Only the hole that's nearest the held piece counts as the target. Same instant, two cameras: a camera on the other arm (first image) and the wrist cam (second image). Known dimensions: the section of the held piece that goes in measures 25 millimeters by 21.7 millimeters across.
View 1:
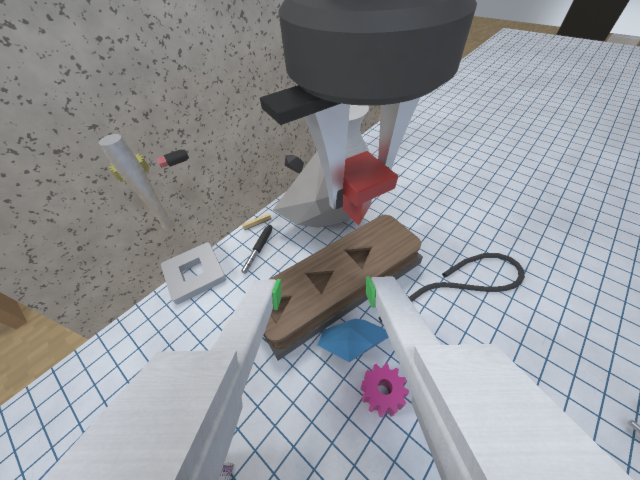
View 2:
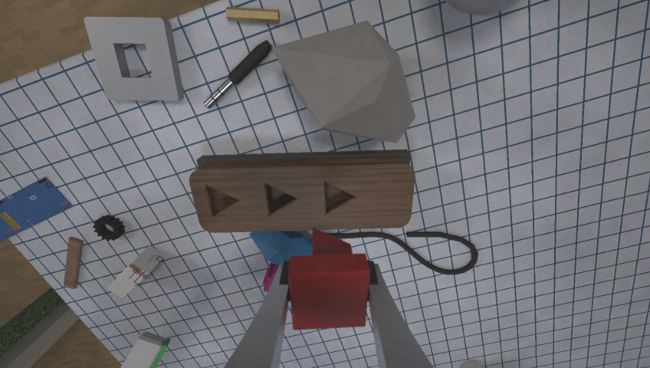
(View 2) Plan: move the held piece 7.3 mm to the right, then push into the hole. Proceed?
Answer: No. Swing the held piece's tail end 3° to the left and 2° nearer to the camera, pivoting on its tip. Then make that move, and slide it straight in.
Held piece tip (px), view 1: (356, 212)
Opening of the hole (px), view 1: (359, 254)
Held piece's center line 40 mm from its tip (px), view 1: (363, 170)
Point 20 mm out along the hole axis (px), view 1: (360, 241)
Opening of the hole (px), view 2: (335, 198)
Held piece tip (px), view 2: (325, 244)
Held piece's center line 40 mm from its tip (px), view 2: (329, 302)
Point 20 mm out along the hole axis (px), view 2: (336, 210)
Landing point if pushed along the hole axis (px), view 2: (326, 198)
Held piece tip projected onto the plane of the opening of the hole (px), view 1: (353, 257)

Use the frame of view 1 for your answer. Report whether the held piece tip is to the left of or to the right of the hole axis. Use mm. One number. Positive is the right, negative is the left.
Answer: -5.5

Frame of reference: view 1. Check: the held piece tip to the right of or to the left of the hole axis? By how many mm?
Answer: Left, 5.5 mm
